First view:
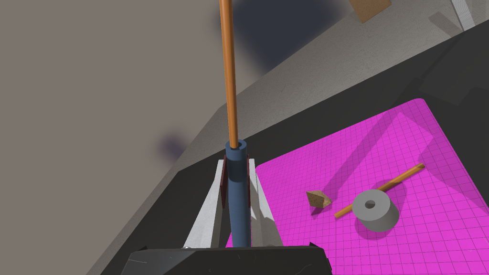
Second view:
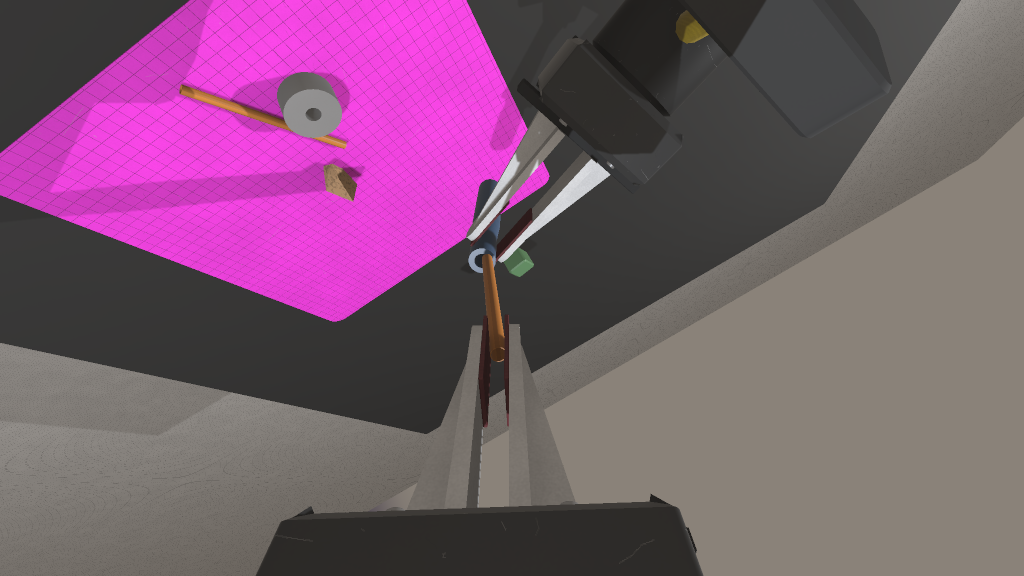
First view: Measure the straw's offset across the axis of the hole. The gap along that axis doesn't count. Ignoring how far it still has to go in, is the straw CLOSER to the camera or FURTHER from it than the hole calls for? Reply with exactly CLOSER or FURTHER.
CLOSER
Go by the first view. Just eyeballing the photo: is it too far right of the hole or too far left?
It's too far left.
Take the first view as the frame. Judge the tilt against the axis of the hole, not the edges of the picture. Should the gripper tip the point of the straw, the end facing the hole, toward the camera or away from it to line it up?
Toward the camera
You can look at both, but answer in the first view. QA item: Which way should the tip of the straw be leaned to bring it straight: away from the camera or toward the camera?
The tip should be leaned 8° toward the camera.
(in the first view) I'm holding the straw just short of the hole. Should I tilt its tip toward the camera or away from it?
Toward the camera.
